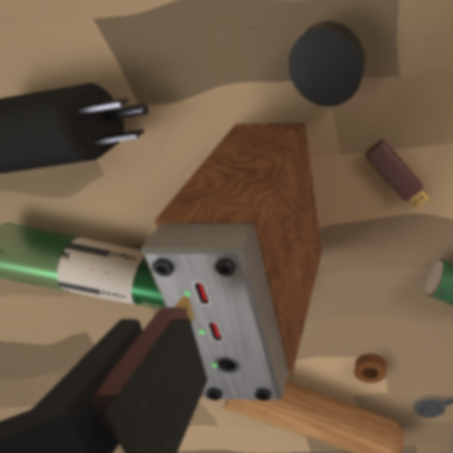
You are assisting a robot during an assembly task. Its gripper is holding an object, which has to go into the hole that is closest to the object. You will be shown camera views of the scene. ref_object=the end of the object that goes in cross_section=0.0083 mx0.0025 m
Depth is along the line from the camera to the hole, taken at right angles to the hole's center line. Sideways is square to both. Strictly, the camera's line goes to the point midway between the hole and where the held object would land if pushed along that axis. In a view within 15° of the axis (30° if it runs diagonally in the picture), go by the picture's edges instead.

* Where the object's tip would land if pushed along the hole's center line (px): [201, 283]
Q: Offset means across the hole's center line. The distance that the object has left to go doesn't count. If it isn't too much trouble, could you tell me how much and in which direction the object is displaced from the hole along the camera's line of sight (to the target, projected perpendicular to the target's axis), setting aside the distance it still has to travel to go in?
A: 3.7 mm toward the camera
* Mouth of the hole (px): [201, 293]
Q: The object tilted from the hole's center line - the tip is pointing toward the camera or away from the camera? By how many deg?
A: 6 deg away
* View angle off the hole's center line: 47 deg
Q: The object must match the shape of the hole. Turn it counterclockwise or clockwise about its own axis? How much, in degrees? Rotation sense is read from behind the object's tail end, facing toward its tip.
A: 0 deg
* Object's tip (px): [188, 307]
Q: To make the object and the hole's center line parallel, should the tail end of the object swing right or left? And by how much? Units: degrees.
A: 4 deg right
